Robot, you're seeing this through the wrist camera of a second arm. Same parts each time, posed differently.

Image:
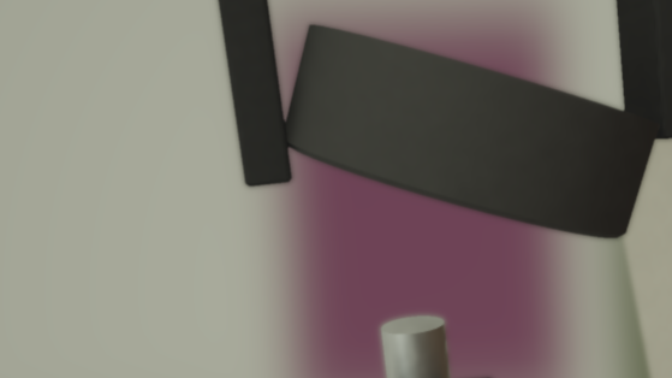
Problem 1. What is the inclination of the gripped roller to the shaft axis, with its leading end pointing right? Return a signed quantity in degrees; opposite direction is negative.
-21
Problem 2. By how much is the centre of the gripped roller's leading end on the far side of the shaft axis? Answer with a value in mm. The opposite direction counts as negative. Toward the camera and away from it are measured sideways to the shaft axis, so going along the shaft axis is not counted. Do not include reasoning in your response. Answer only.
+8
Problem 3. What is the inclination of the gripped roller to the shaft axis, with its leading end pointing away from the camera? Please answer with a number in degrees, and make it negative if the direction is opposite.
-3
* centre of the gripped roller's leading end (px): (454, 188)
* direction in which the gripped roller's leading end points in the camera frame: [-0.27, 0.95, 0.17]

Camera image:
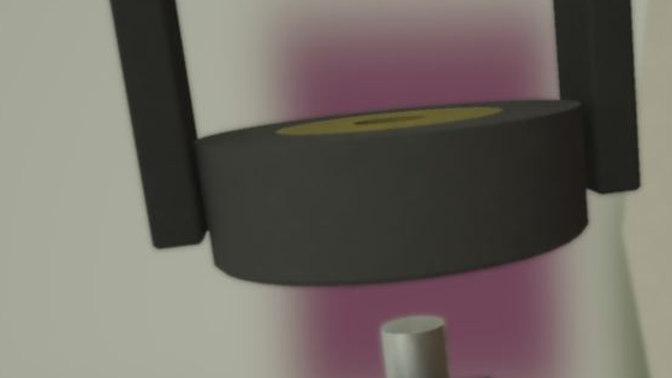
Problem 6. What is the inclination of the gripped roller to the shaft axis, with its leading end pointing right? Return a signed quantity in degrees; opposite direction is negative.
0
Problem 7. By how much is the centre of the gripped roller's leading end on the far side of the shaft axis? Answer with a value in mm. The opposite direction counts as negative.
0
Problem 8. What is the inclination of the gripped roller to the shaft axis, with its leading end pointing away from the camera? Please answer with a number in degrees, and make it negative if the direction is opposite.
0
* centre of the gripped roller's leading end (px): (403, 241)
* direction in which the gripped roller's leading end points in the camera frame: [0.09, 0.97, 0.24]

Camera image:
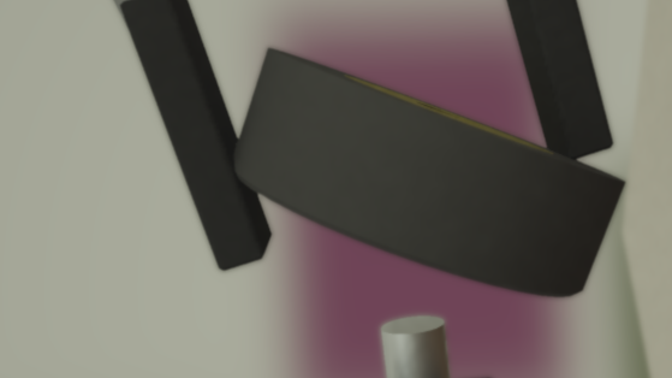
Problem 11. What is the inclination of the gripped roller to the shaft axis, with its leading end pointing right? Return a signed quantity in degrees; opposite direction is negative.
-26
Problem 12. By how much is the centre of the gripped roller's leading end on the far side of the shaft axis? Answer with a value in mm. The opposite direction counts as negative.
+1
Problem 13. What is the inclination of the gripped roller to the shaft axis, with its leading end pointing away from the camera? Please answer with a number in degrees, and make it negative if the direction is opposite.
-1
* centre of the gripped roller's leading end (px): (409, 228)
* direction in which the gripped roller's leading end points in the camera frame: [-0.35, 0.92, 0.18]

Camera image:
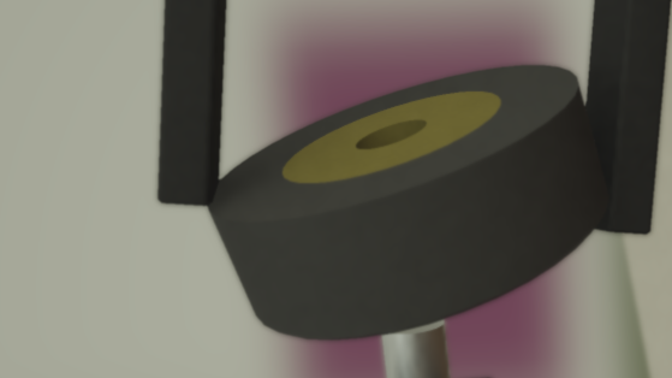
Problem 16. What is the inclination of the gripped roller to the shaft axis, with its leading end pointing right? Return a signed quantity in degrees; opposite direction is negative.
+13
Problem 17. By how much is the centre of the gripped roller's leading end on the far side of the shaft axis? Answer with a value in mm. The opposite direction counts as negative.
0
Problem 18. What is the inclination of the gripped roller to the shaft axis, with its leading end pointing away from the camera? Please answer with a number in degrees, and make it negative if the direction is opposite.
+10
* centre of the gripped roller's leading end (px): (430, 245)
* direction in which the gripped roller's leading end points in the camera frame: [0.29, 0.87, 0.41]
